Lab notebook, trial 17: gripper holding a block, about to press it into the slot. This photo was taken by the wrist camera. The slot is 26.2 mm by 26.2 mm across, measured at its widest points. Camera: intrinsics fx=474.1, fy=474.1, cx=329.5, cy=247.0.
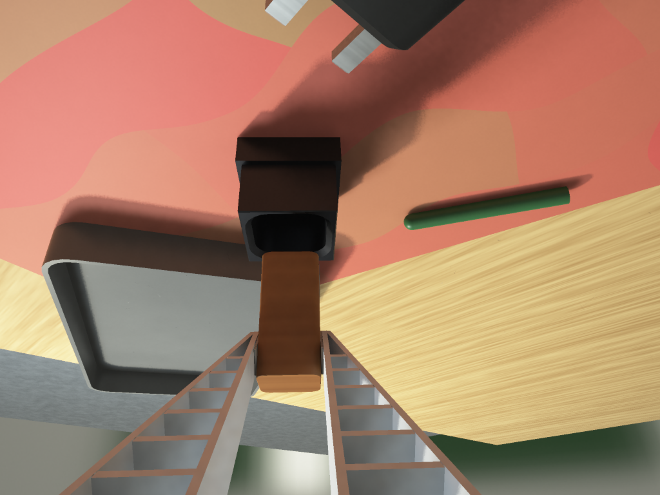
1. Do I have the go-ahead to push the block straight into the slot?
Yes. It's lined up and straight, so slide it straight in.

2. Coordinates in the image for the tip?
(291, 265)

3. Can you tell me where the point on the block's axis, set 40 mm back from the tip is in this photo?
(289, 380)

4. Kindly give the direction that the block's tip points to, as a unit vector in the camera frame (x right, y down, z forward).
[-0.03, -0.85, 0.52]

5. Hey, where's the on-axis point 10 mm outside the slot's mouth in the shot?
(289, 262)

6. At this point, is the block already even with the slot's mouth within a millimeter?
no

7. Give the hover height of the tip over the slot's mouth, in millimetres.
11.0 mm

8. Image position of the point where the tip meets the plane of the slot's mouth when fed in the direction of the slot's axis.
(291, 238)
